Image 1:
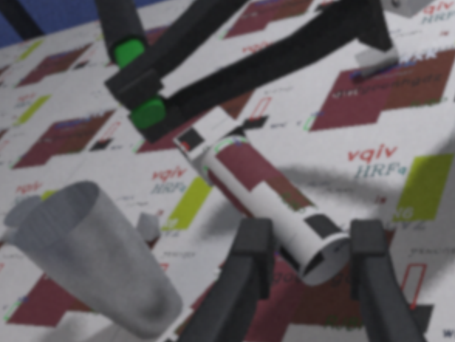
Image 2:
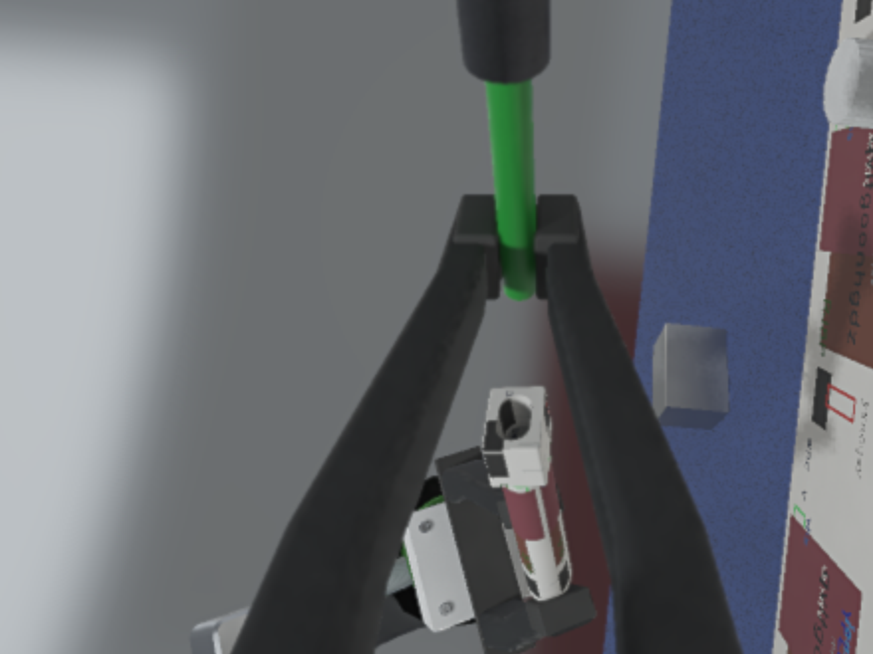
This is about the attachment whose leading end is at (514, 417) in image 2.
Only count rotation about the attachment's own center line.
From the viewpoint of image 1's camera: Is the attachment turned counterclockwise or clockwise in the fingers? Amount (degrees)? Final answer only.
20° counterclockwise
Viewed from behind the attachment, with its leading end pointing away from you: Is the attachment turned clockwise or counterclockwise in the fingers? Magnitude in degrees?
20° counterclockwise
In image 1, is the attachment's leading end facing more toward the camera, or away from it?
away
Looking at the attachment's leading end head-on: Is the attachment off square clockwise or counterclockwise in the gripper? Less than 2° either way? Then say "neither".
clockwise
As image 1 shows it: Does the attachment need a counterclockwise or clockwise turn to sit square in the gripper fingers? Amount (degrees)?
20° clockwise
